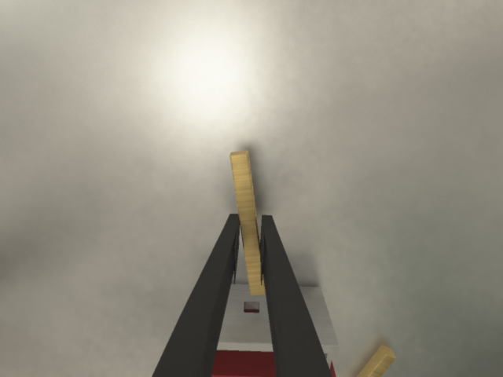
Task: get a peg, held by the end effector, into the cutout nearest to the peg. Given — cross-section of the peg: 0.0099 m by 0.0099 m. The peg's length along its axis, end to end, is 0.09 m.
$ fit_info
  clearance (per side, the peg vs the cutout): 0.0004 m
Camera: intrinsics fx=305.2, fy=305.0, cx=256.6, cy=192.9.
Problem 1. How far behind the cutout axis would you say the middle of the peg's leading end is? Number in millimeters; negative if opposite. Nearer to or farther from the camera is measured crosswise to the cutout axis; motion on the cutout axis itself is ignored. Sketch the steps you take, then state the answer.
Tip at (257, 290), cutout at (251, 307)
Gap along the axis ≈ 14.8 mm
Pushed straight in, it lands at (256, 308)
Its miss has a component of 1.5 px toward the viewer
Scale that way ≈ 1.05 px/mm
Offset = 1.5 / 1.05 = 1.4 mm
Answer: -1.4

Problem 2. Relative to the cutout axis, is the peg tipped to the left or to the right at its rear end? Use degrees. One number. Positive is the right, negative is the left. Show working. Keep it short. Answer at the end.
Tip at (257, 290)
50 mm back along its center line: (248, 219)
If it were straight, that would be at (262, 219)
The difference has a component of 13.8 px to the left
At about 1.71 px/mm, that's 13.8 / 1.71 = 8.1 mm
Its rear end leans asin(8.1 / 50) = 9° that way, so its tip points to the right
Answer: -9

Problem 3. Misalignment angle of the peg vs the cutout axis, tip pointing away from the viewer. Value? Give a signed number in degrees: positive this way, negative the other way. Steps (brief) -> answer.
If it were straight, the peg would be seen about 53° from end-on
It's seen about 53° from end-on
Its rear end leans 53 - 53 = 0°
Answer: 0
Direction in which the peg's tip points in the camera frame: [0.11, 0.94, 0.33]
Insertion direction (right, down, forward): [-0.05, 0.94, 0.34]
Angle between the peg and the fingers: 90°
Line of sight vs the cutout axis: 50°
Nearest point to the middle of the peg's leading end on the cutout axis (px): (252, 288)
